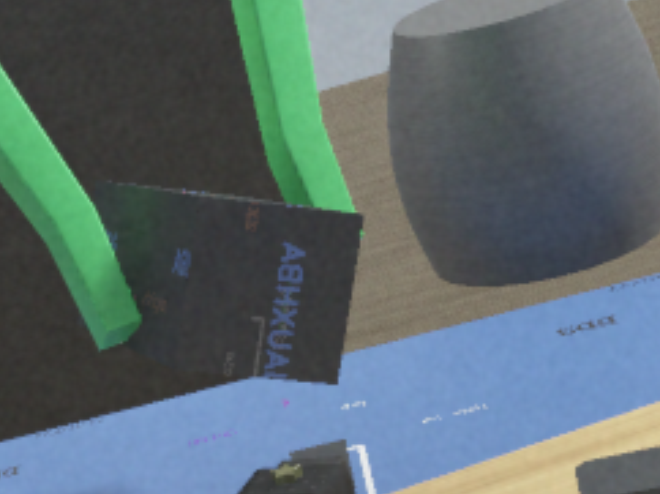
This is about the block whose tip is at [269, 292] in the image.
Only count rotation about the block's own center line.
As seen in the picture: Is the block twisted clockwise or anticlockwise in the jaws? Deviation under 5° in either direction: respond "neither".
clockwise
